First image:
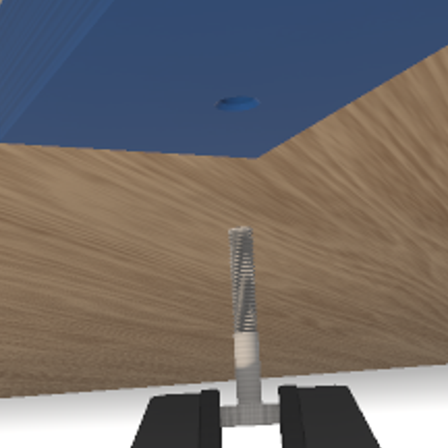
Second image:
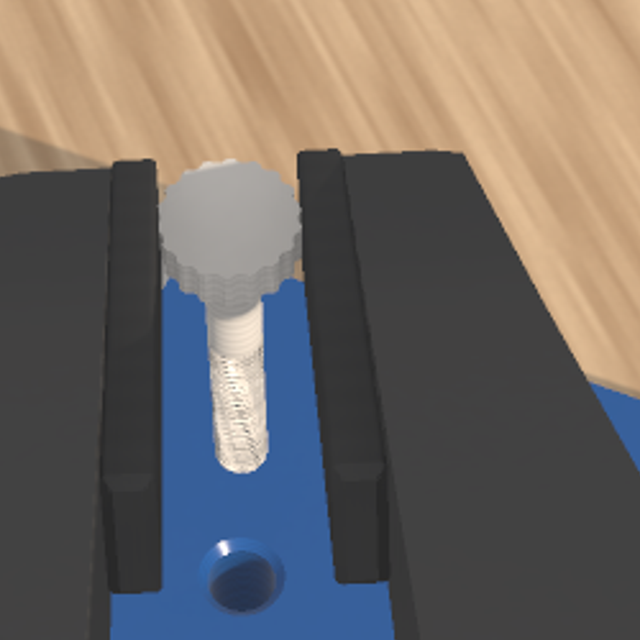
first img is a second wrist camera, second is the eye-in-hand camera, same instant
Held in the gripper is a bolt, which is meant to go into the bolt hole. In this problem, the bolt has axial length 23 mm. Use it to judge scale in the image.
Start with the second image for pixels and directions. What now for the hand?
It's lined up and straight, so push it straight in.
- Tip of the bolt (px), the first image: [240, 229]
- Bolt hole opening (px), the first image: [237, 104]
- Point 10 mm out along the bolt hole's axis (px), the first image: [241, 188]
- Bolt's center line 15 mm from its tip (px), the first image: [247, 356]
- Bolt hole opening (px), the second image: [241, 576]
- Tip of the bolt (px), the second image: [241, 451]
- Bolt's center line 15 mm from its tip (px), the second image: [233, 307]
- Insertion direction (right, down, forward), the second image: [0.09, 0.56, 0.83]
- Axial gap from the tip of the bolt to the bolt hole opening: 15 mm
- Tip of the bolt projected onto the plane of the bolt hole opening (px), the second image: [247, 570]
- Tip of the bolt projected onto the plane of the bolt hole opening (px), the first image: [233, 105]
